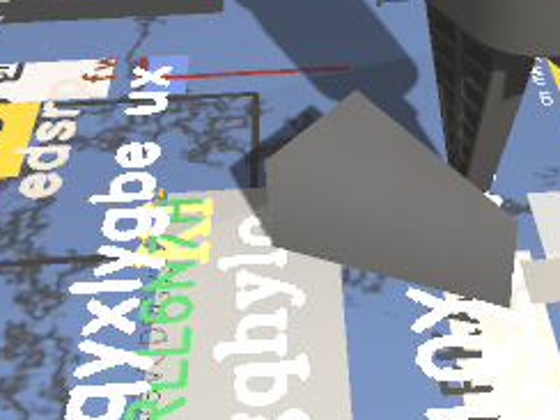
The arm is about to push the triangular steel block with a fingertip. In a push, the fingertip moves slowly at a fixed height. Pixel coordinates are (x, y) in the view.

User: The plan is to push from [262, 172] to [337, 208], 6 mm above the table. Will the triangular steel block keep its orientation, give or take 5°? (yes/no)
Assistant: yes
